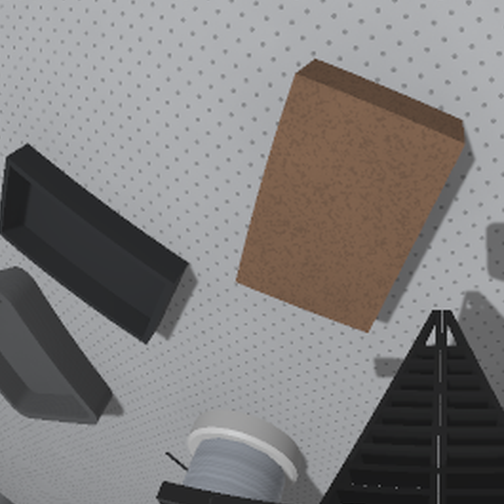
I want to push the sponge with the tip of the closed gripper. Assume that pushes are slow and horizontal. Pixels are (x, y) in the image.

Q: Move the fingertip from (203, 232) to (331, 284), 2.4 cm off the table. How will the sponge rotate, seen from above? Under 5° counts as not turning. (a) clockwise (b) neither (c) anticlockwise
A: c

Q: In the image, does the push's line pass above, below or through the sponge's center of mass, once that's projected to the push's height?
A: Below it

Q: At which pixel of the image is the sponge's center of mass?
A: (341, 204)
